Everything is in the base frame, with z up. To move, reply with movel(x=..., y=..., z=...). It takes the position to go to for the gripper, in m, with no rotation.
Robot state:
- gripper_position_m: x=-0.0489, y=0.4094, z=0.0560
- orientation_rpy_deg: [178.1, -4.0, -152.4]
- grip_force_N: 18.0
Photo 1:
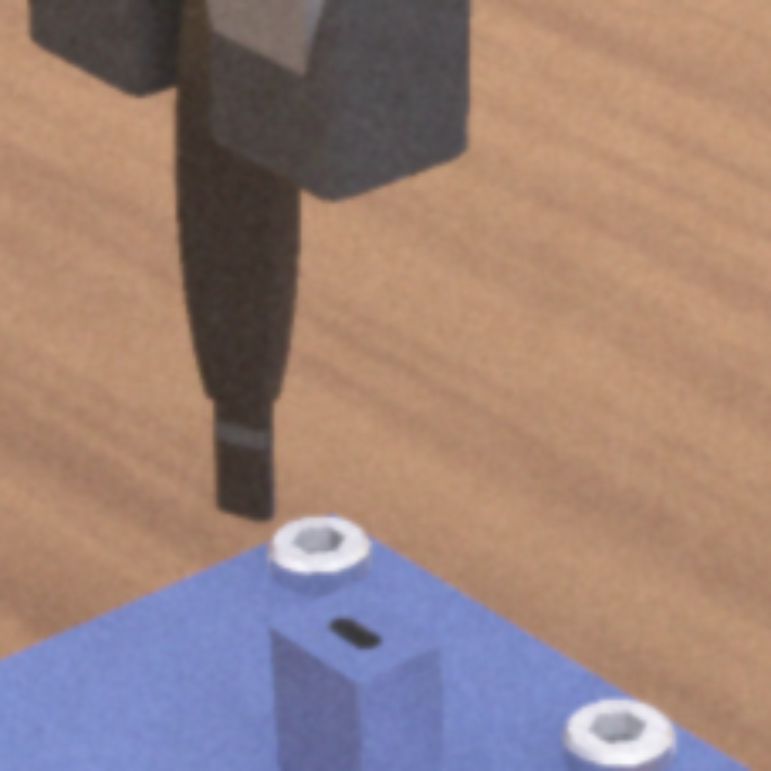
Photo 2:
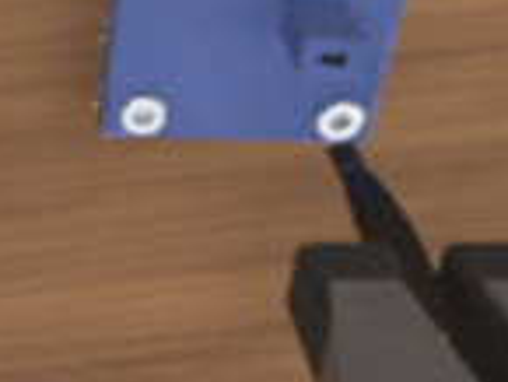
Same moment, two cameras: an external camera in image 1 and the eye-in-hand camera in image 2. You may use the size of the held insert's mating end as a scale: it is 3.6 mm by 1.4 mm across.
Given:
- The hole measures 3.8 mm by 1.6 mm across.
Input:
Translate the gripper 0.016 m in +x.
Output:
movel(x=-0.0329, y=0.4094, z=0.0560)
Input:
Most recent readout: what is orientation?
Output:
[178.1, -4.0, -152.4]
